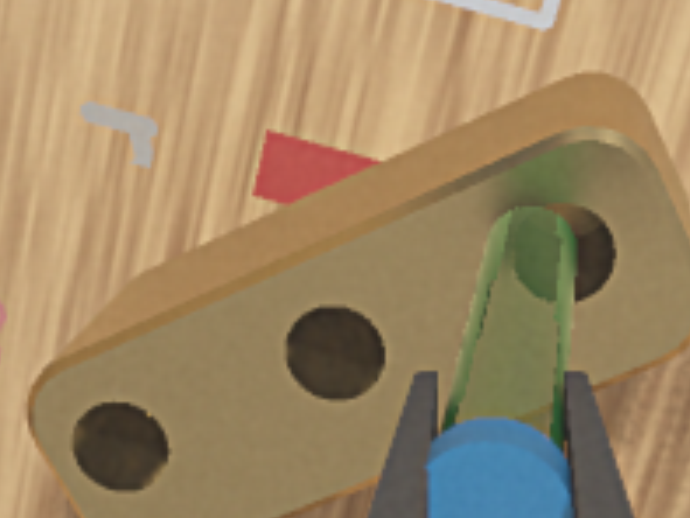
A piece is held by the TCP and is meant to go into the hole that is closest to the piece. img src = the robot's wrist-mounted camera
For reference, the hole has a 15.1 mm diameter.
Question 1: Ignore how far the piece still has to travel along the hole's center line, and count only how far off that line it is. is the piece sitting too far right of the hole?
no
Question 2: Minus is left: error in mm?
-4.6 mm
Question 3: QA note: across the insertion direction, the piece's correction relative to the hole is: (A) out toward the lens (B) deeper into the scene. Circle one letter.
B
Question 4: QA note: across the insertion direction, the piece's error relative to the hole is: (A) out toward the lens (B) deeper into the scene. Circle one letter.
A
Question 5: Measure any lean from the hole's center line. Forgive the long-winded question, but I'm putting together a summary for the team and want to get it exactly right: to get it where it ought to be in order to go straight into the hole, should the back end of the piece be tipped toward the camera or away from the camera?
Toward
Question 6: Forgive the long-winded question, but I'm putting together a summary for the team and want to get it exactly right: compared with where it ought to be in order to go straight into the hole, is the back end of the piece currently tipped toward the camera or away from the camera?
Away
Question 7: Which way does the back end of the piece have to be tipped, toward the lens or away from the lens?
Toward the lens
